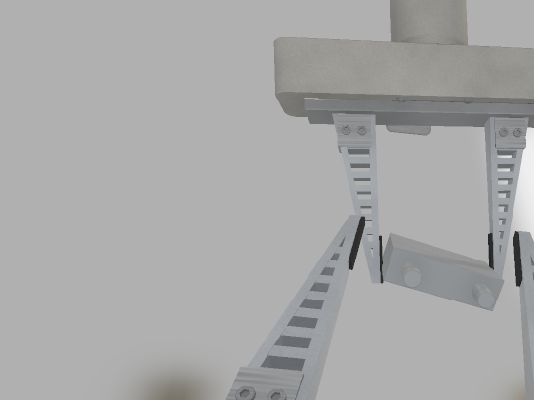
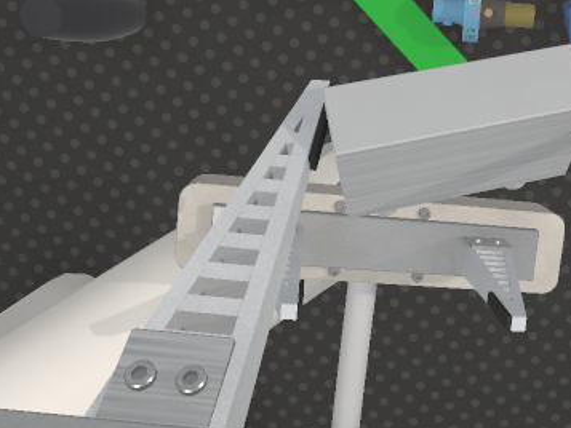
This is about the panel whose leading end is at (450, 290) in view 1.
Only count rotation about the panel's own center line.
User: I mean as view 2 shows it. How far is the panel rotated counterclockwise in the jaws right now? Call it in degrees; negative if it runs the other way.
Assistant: 19
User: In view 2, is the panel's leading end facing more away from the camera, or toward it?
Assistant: Away
